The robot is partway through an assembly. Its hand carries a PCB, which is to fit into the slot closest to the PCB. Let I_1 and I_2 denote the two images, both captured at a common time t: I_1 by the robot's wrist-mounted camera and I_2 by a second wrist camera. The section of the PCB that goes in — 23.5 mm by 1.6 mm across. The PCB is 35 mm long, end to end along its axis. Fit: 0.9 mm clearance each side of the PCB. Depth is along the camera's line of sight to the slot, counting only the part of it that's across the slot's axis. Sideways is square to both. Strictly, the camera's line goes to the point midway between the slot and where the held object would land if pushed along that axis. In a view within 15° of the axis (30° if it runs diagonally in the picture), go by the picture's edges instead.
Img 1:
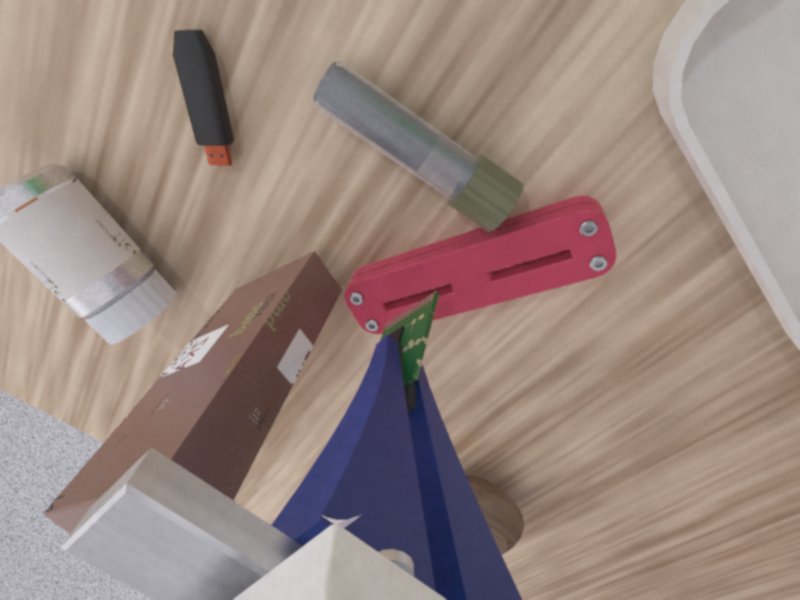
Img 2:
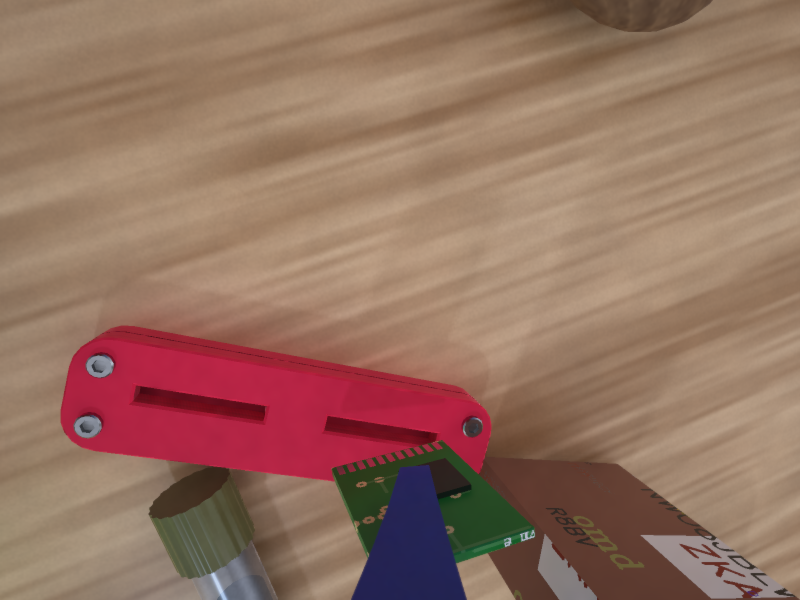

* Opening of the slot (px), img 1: (417,298)
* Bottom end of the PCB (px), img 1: (411,309)
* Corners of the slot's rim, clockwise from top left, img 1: (382,304), (450,284), (454,292), (386,311)
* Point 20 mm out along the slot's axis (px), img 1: (407,335)
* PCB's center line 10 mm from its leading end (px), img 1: (404,330)
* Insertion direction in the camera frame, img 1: [0.18, -0.56, 0.81]
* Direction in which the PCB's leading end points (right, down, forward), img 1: [0.22, -0.63, 0.75]
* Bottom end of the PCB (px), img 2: (388,456)
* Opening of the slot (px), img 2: (382,432)
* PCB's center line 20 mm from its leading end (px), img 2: (423,504)
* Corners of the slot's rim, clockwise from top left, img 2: (327,416), (438,434), (434,448), (324,431)
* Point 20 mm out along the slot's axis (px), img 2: (403,477)
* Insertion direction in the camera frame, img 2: [-0.22, -0.15, 0.96]
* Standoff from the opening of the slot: 8.4 mm
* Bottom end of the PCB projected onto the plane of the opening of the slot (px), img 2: (381,439)
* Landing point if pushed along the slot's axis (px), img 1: (415,295)
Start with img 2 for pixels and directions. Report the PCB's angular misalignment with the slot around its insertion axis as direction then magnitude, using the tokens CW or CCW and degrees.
CCW 20.5
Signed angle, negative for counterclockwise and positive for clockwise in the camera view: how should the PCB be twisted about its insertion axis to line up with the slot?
20.5°
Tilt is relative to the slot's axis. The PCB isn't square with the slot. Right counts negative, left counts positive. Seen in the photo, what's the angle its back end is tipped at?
-6.0°
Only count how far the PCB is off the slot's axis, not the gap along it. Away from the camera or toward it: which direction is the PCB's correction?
Toward the camera.
